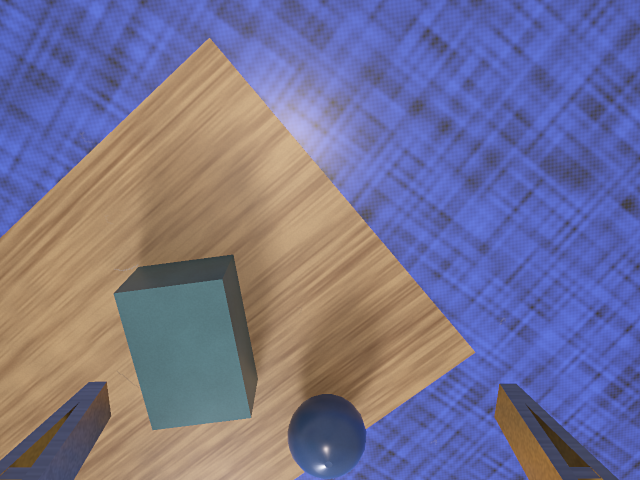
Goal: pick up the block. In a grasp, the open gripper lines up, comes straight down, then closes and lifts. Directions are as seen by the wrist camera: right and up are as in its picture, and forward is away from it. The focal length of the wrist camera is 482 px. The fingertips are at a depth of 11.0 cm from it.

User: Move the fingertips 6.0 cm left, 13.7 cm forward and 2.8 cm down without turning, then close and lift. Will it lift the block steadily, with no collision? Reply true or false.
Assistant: true
